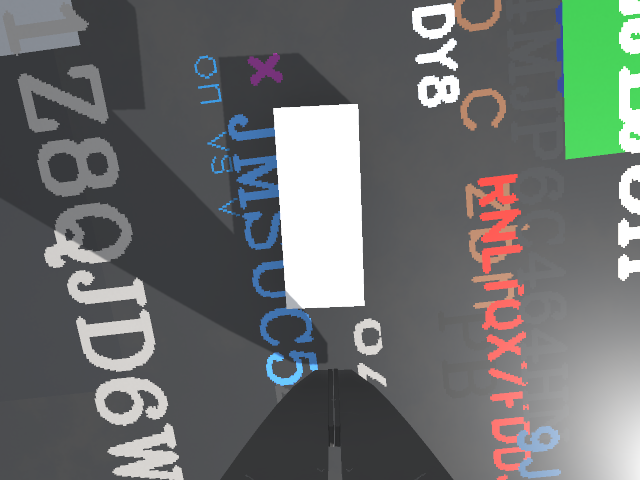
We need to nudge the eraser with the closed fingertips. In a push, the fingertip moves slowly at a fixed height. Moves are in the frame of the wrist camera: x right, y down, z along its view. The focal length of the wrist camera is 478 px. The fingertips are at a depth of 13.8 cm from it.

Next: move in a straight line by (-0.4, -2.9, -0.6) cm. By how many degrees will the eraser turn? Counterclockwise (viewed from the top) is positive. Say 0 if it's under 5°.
0
